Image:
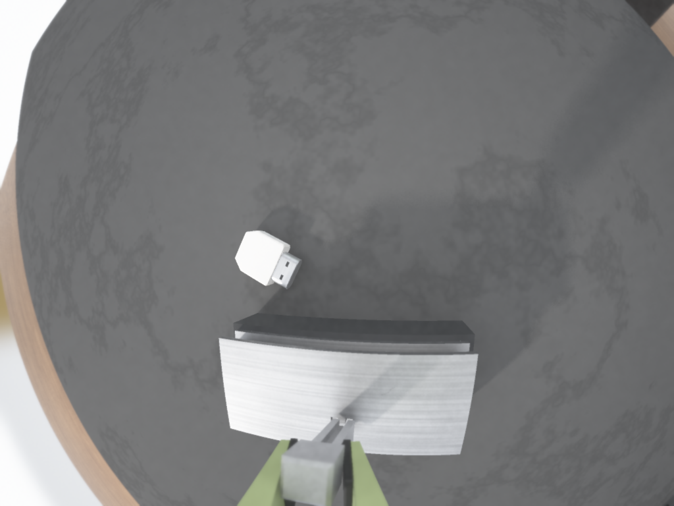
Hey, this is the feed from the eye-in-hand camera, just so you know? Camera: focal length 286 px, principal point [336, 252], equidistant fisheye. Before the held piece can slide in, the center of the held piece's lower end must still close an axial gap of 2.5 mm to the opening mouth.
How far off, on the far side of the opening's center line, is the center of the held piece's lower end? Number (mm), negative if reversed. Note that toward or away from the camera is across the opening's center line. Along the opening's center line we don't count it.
-0.8
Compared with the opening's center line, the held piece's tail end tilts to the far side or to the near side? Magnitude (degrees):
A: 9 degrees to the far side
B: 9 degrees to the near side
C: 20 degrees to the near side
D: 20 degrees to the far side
C
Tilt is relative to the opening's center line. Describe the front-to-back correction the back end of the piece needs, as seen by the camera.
Leaning away from the camera
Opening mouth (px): [341, 426]
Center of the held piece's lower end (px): [343, 429]
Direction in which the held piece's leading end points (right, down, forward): [0.18, 0.34, 0.92]
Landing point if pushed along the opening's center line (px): [344, 426]
